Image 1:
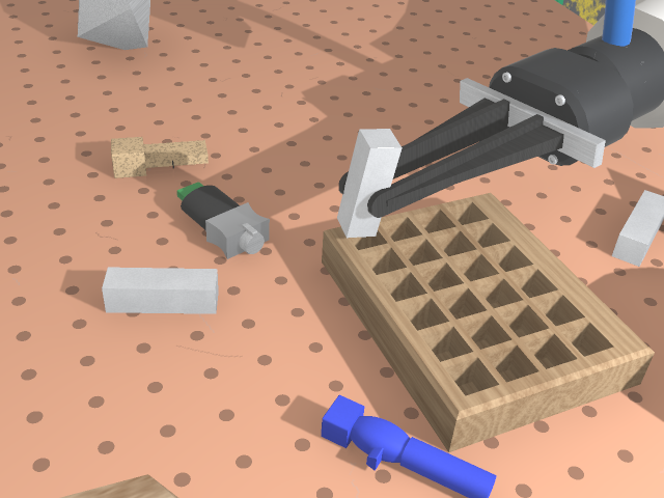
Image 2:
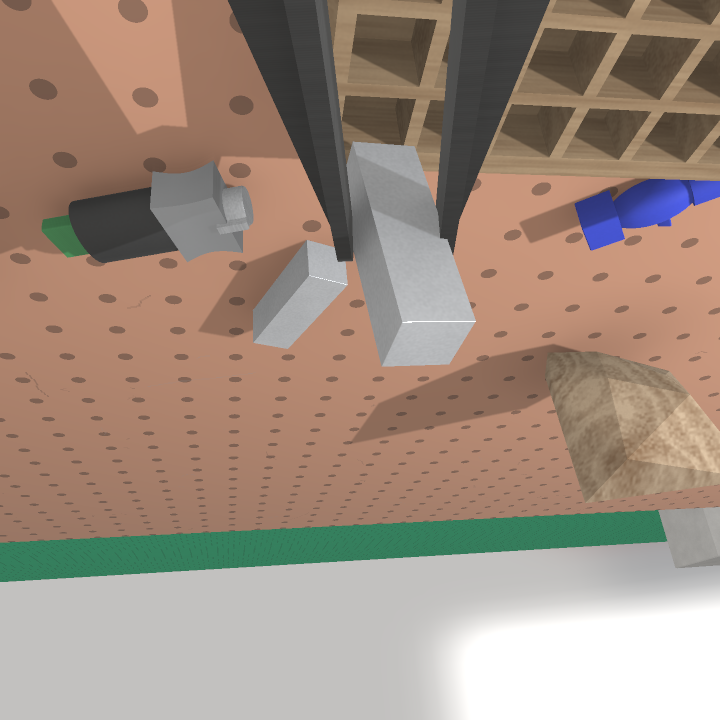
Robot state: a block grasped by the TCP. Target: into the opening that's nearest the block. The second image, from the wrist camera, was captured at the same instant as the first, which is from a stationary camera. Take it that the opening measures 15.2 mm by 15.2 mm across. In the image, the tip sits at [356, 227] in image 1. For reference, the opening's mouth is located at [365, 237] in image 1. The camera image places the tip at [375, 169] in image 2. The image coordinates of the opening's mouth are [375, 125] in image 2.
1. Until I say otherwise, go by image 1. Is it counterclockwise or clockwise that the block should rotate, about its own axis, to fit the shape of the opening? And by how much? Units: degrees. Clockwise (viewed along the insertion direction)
6° counterclockwise
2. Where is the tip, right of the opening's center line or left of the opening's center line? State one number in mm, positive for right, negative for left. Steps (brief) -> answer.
Tip at [356, 227], opening at [365, 237]
Gap along the axis ≈ 7.5 mm
Pushed straight in, it lands at [354, 240]
Its miss has a component of 10.6 px left
Scale that way ≈ 2.18 px/mm
Offset = 10.6 / 2.18 = 4.9 mm
Answer: -4.9
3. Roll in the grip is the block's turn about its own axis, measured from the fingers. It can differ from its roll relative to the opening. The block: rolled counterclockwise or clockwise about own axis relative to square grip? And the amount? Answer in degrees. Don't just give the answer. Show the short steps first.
Across its tip, its midline runs from [341, 227] to [370, 226]
Square in the fingers, that would run from [343, 230] to [368, 223]
So it's rolled about 17° clockwise
Answer: 17° clockwise
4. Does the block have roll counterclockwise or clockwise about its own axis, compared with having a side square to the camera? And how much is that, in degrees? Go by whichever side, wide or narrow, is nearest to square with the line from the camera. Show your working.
Across its tip, its midline runs from [341, 227] to [370, 226]
Square to the camera, that would run from [341, 222] to [371, 231]
So it's rolled about 29° counterclockwise
Answer: 29° counterclockwise
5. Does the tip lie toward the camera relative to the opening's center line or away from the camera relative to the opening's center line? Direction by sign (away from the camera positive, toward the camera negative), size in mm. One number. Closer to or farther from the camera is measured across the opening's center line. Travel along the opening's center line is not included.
-3.1
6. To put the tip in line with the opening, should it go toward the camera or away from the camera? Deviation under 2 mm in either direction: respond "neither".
away
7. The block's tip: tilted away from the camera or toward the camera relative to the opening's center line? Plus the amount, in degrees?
1° away
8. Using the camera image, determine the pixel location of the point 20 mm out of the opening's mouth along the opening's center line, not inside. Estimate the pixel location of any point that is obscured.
[369, 201]
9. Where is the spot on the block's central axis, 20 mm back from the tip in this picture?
[365, 191]
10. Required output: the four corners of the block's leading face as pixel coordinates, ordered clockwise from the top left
[336, 217], [365, 216], [375, 236], [346, 238]
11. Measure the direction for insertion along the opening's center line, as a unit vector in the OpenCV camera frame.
[-0.06, 0.78, 0.62]
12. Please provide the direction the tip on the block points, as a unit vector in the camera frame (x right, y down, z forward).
[-0.19, 0.75, 0.64]
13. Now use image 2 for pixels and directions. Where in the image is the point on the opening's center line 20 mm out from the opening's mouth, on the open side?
[384, 195]
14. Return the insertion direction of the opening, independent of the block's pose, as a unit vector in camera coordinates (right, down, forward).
[-0.09, -0.89, 0.44]
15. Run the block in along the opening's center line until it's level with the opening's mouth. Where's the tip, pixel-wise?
[372, 144]
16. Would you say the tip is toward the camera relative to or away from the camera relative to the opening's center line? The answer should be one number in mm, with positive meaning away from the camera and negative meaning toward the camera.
+5.7
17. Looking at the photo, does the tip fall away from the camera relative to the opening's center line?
yes
